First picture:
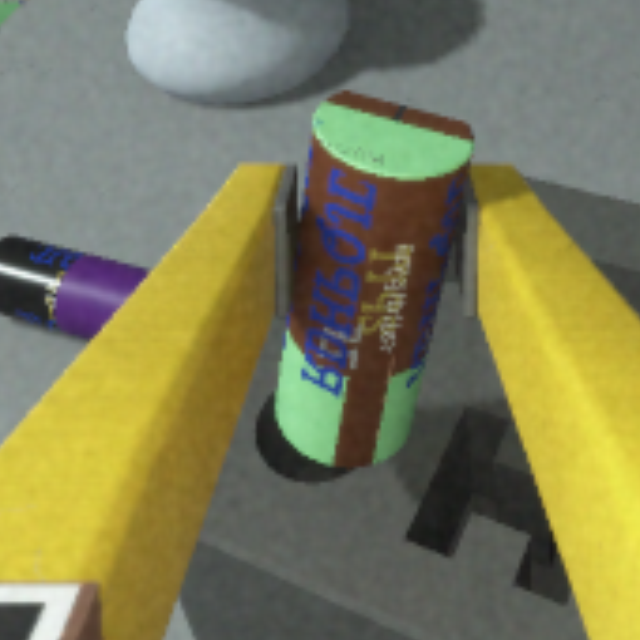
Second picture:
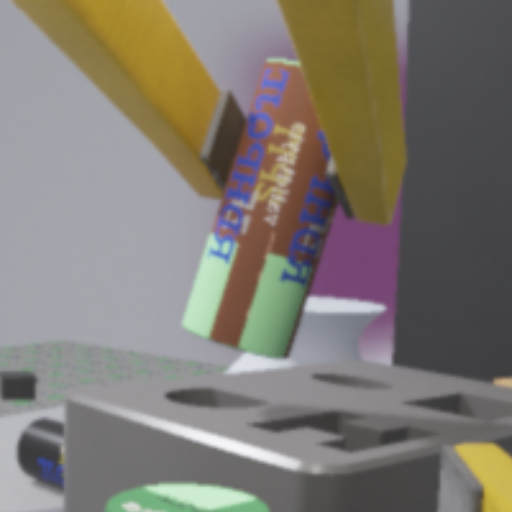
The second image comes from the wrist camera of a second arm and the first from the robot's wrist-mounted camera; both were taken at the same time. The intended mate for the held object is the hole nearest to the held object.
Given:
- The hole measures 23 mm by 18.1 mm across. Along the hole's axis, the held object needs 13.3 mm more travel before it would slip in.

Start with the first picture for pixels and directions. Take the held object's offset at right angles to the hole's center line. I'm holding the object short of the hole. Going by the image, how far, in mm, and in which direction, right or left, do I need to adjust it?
5 mm, left

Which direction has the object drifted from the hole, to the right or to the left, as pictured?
It has drifted to the right.

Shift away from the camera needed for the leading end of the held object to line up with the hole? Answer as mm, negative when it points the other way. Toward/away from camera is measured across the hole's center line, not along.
8

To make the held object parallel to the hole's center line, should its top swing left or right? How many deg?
14.6° left

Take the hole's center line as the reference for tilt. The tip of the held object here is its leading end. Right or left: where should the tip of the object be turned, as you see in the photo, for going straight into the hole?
right

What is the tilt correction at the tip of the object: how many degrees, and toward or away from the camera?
3.1° away from the camera

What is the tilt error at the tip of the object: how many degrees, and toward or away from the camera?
3.1° toward the camera

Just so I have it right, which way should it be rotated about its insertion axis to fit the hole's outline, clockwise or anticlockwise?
Clockwise

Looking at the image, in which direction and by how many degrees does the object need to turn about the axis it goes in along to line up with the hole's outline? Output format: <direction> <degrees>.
clockwise 10.4
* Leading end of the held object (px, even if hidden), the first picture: (344, 410)
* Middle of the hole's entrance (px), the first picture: (318, 423)
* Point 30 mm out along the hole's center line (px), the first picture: (294, 310)
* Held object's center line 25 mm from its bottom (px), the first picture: (364, 297)
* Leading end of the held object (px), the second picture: (235, 342)
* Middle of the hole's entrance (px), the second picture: (217, 397)
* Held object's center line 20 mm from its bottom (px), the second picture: (265, 248)
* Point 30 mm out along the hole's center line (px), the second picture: (223, 257)
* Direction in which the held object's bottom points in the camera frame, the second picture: [-0.30, 0.95, 0.10]
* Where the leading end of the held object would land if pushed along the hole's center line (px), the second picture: (232, 406)
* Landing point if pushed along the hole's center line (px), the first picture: (352, 458)
